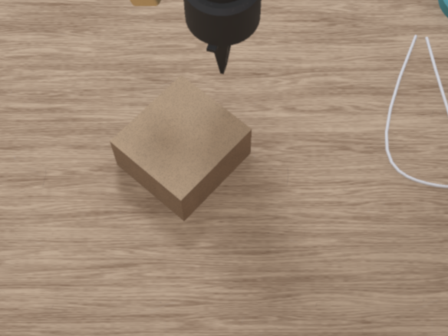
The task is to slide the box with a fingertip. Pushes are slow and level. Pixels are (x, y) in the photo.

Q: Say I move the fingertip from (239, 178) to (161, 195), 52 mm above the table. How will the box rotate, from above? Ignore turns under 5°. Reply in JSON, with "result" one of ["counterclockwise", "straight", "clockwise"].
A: {"result": "clockwise"}
